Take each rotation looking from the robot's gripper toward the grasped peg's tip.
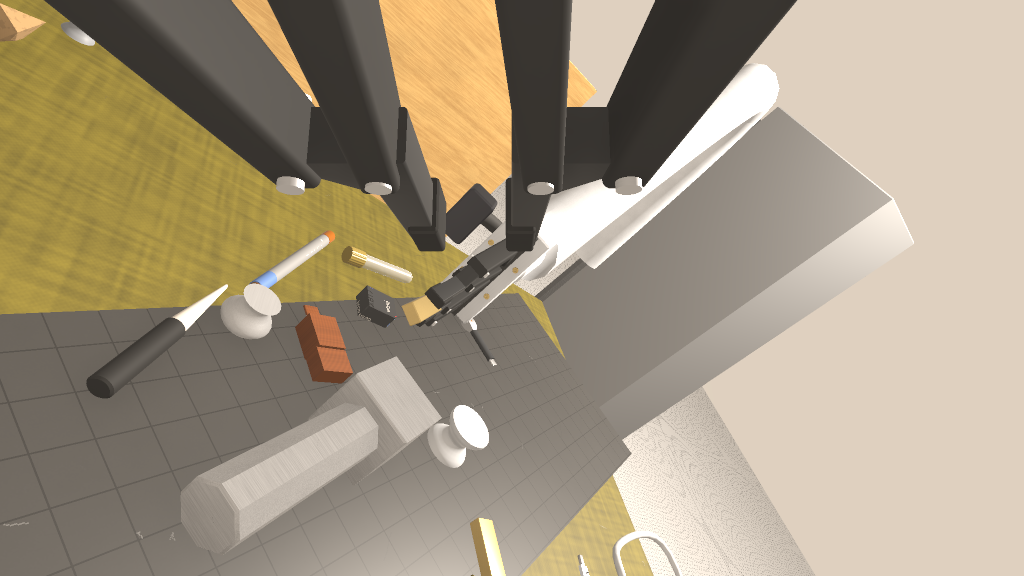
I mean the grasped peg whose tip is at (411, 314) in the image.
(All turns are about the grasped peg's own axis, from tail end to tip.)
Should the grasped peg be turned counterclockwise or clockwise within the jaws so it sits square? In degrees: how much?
19.8° clockwise

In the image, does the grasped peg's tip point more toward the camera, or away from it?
Toward

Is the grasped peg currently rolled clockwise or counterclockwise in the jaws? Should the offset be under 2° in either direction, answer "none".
Counterclockwise
